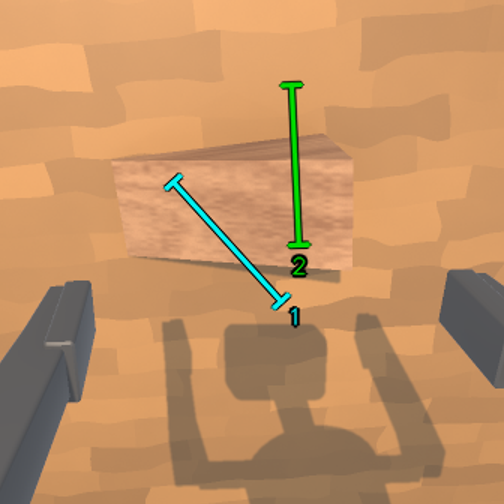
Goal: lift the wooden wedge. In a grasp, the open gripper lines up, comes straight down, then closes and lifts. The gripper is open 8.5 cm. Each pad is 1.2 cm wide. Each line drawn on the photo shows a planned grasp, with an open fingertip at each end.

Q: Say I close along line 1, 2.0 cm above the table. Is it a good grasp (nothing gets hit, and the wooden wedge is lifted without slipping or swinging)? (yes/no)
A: no
